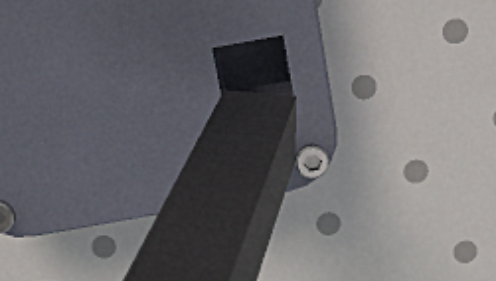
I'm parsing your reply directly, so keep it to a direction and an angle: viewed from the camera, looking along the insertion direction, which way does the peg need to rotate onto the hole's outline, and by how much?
counterclockwise 11°

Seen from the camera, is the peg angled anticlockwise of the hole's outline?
No

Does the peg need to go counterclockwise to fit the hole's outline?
Yes

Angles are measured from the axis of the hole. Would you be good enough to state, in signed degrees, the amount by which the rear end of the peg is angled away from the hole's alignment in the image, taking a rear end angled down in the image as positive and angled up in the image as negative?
+10°

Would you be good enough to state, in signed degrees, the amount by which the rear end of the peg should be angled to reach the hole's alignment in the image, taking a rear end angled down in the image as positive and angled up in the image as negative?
-10°

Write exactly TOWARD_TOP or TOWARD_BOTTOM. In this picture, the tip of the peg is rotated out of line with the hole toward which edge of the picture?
TOWARD_TOP

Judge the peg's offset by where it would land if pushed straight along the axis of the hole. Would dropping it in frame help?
No

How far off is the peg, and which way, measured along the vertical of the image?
3.9 mm toward the bottom

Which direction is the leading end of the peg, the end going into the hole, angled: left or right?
right

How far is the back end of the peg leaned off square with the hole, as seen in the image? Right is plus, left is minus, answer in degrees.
-12°

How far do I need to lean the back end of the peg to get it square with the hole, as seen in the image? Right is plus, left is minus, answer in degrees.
12°

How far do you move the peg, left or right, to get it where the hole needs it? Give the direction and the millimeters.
0.7 mm left

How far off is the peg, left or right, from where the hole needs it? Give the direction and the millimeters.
0.7 mm right
